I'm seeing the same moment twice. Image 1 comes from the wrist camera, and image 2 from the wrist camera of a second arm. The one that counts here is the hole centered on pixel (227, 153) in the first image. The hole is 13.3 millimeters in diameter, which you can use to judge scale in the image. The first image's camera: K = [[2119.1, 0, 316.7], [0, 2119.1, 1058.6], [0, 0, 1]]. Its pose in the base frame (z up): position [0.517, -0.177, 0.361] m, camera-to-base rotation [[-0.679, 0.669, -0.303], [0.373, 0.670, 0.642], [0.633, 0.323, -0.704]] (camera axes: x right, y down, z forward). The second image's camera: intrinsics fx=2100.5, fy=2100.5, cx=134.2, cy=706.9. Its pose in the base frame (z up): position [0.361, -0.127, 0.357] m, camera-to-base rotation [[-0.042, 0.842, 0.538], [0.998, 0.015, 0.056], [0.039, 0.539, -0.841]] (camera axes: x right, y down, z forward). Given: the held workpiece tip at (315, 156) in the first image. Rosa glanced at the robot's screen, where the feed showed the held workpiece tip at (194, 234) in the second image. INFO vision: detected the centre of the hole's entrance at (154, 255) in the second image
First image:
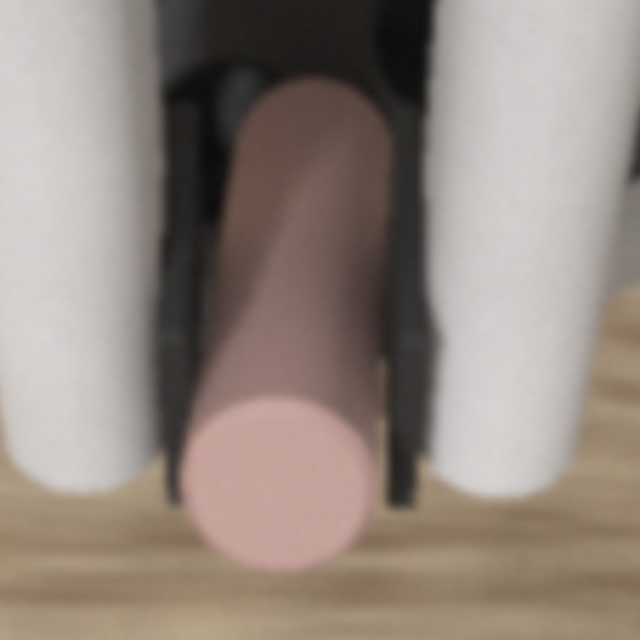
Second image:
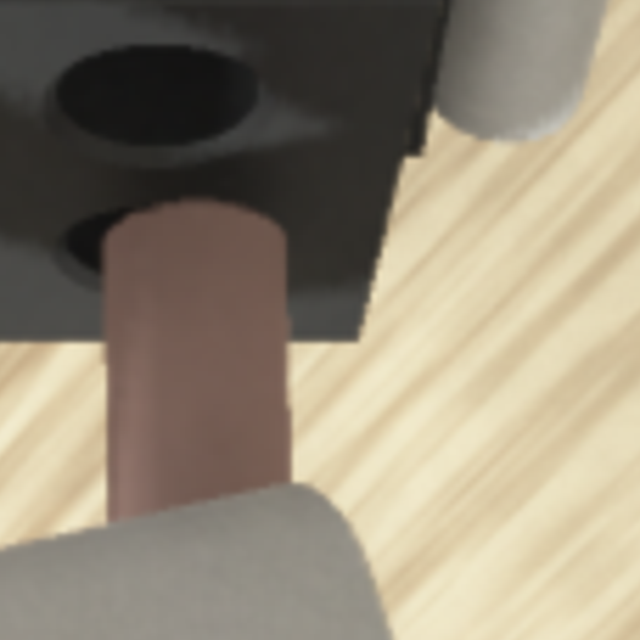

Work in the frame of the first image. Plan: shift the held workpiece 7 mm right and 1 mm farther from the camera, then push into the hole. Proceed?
Not yet. That move goes the wrong way. Swing the held workpiece's tail end 3 deg right and 2 deg closer to the camera, pivoting on its tip. Move the held workpiece 7 mm left and 1 mm farther from the camera. Then push it straight in.

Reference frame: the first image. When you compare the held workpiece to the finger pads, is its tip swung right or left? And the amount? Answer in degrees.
Right, 3 deg
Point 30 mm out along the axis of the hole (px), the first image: (217, 308)
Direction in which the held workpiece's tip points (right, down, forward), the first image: [0.05, -0.72, 0.69]
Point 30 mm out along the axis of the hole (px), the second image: (155, 638)
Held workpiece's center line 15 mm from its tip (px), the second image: (198, 434)
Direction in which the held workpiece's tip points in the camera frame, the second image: [-0.02, -0.98, 0.19]
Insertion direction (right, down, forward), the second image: [0.00, -0.97, 0.25]
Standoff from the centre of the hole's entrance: 2 mm
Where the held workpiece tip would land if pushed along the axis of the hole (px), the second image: (194, 211)
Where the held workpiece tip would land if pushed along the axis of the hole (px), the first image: (315, 148)
